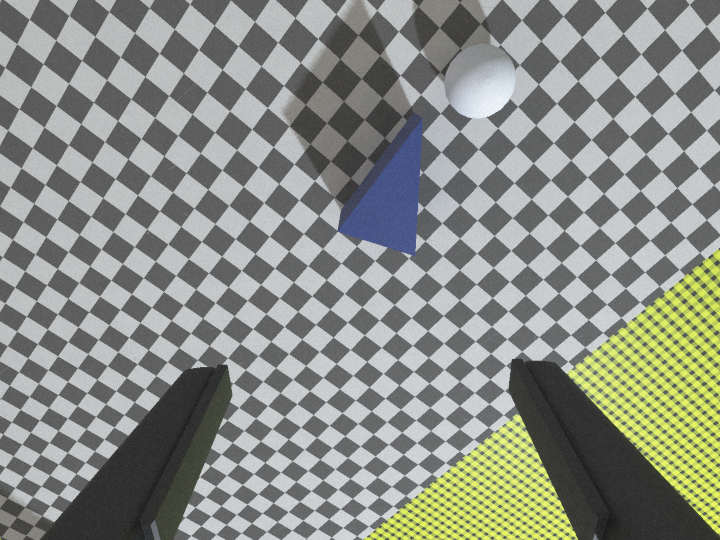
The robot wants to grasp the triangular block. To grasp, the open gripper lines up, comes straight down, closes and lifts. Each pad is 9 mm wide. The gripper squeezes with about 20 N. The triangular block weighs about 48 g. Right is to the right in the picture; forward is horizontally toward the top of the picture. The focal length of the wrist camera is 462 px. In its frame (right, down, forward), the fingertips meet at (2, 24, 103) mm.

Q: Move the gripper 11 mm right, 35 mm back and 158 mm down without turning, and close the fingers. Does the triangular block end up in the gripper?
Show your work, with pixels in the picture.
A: Open fingertips: (330, 263) and (439, 260)
Their height above the table: 16 mm
Way in: clear.
Between the pads: nothing. They close 8 mm to the side of it.
Answer: No.

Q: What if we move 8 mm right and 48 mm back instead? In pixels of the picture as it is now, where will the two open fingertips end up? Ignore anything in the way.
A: (282, 532) and (518, 529)

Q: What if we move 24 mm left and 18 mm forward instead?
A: (106, 308) and (403, 302)

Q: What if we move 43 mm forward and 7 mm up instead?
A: (193, 197) and (552, 188)

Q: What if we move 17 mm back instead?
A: (238, 440) and (500, 436)

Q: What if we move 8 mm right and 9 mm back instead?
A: (267, 413) and (537, 408)

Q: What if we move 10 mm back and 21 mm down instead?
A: (254, 365) and (482, 361)
